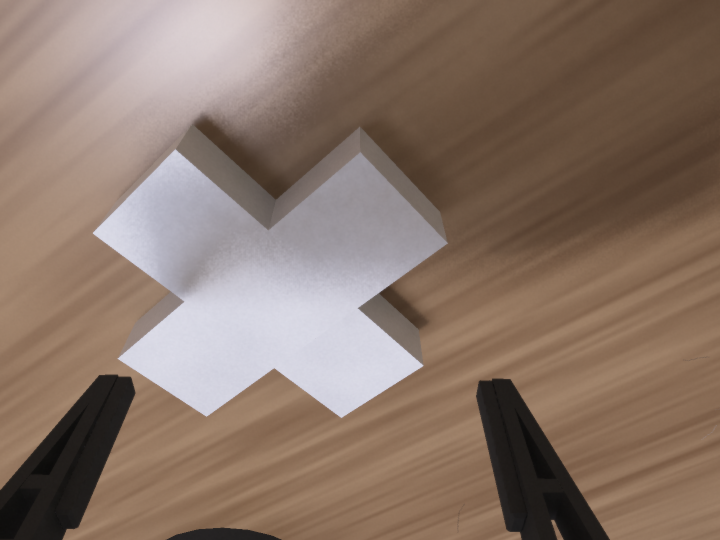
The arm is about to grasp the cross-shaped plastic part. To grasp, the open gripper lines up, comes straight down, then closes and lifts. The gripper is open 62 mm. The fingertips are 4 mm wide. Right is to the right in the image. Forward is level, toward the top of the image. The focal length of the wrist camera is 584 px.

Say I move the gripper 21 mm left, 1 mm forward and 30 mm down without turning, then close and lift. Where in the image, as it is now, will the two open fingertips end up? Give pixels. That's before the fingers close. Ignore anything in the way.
[81, 283] and [360, 287]

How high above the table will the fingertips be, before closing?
6 mm

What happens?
A finger hits the cross-shaped plastic part on the way in.

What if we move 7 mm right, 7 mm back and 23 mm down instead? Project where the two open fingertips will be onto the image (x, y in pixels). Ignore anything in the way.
[207, 330] and [488, 333]

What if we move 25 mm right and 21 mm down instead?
[287, 310] and [579, 314]
